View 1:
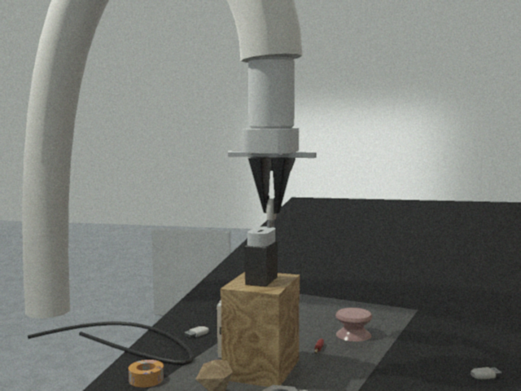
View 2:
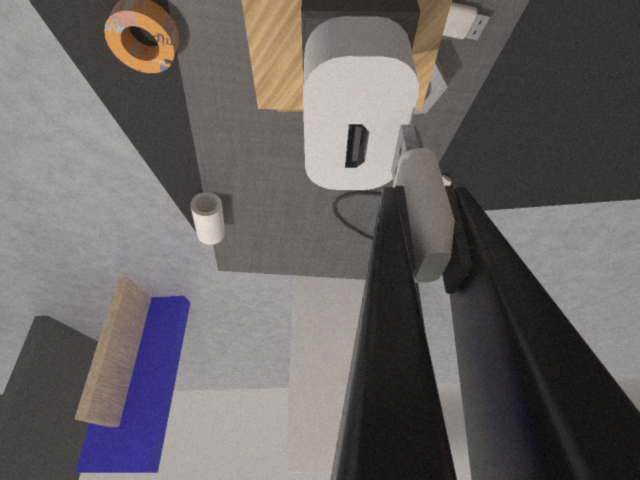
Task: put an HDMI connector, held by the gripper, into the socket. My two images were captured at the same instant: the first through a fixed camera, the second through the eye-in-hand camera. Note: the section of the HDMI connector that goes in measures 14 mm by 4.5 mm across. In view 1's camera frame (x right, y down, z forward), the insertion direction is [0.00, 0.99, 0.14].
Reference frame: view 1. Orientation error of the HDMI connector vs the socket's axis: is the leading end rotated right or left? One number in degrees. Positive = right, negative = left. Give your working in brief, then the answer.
Leading end at [270, 227]
30 mm back along its center line: [271, 200]
If it were straight, that would be at [270, 200]
The difference has a component of 1.2 px right
At about 0.9 px/mm, that's 1.2 / 0.9 = 1.3 mm
Its tail end leans asin(1.3 / 30) = 2° that way, so its leading end points left
So: -2

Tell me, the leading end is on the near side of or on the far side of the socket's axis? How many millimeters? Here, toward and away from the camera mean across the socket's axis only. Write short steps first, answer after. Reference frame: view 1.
View 1: leading end at [270, 227], socket at [260, 230]
View 2: leading end at [405, 147], socket at [356, 147]
Let g be the gap along the axis, d the offset away from view 1's camera, and s the offset to the right in view 1
s ≈ 11.3 mm
In view 1 it looks 4.1 mm out along the axis: 0.98 g + 0.19 d = 4.1
In view 2 it looks 1.2 mm out along the axis: 0.7 g - 0.7 d - 0.13 s = 1.2
Solving: g = 4.1 mm, d = 0.3 mm
So: 0.3 mm to the far side

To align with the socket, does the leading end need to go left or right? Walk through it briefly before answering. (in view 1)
Leading end at [270, 227], socket at [260, 230]
Gap along the axis ≈ 4.1 mm
Pushed straight in, it lands at [270, 230]
Its miss has a component of 10.1 px right
Scale that way ≈ 0.89 px/mm
Offset = 10.1 / 0.89 = 11.3 mm
So: left
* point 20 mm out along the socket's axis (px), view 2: [361, 213]
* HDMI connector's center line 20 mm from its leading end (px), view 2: [420, 217]
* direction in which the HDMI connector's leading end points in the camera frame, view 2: [-0.04, -0.83, 0.56]
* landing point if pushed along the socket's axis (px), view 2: [403, 135]
